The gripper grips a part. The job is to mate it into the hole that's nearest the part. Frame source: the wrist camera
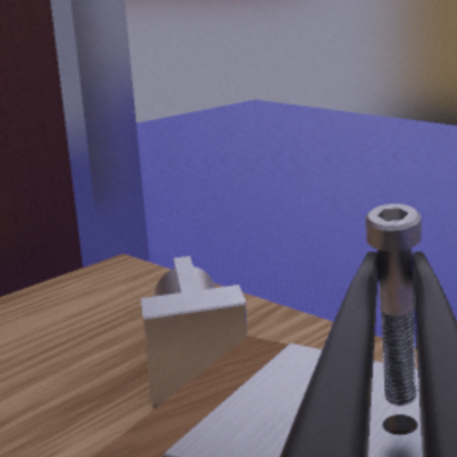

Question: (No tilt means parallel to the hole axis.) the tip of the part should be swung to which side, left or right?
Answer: left

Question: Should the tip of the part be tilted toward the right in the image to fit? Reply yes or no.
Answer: no

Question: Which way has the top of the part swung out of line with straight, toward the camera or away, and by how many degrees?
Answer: Toward the camera, 8°

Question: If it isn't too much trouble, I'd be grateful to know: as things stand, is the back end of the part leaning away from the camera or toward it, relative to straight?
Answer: Toward

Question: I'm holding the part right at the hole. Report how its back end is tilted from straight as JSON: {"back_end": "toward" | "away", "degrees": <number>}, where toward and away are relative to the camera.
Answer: {"back_end": "toward", "degrees": 8}
